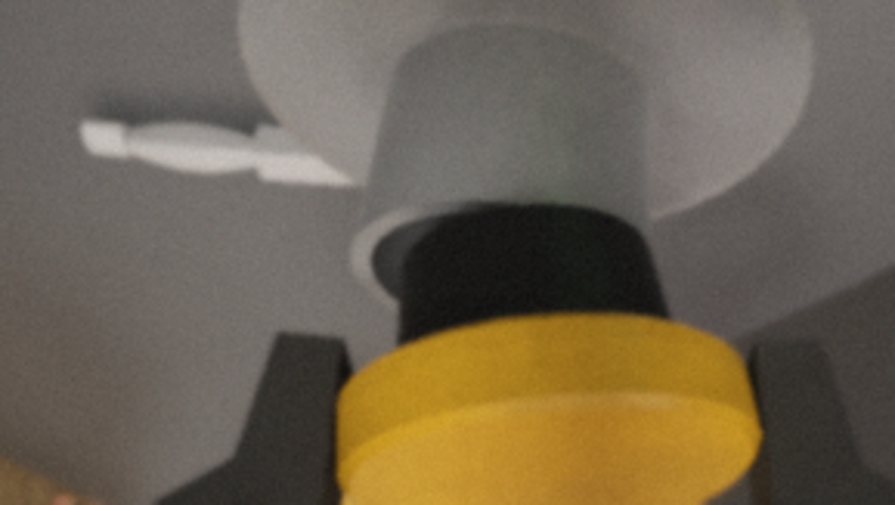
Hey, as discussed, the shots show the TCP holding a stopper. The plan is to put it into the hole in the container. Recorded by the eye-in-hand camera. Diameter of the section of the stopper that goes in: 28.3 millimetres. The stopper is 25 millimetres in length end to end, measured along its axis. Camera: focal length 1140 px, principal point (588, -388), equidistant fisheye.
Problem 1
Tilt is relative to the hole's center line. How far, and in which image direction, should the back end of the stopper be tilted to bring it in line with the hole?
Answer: 10° to the left
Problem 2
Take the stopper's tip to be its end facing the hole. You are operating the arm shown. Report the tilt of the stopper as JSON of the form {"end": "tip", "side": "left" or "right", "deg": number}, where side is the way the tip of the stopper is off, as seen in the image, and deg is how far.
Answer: {"end": "tip", "side": "left", "deg": 10}
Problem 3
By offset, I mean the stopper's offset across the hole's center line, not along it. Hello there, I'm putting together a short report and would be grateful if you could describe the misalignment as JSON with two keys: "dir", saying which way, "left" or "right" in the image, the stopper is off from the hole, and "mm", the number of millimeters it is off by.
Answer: {"dir": "right", "mm": 2.8}
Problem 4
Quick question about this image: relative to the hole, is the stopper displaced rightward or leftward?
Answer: It's displaced rightward.
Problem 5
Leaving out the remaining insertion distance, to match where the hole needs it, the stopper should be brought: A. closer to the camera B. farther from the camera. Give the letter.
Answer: B
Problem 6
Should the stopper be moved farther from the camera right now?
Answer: Yes
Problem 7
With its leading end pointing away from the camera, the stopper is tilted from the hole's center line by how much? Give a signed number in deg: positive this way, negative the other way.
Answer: 1
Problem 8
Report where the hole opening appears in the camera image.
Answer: (499, 280)
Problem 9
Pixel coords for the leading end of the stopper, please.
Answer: (526, 270)
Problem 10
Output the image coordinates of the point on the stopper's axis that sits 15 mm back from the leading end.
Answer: (541, 392)
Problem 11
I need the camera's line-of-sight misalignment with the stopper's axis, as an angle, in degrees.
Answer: 59
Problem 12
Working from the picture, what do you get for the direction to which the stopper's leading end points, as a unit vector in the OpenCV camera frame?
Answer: [-0.13, -0.44, 0.89]
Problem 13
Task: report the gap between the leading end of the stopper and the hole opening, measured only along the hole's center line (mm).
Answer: 2.3
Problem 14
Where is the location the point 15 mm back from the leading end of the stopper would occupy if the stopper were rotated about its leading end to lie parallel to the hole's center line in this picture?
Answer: (515, 393)
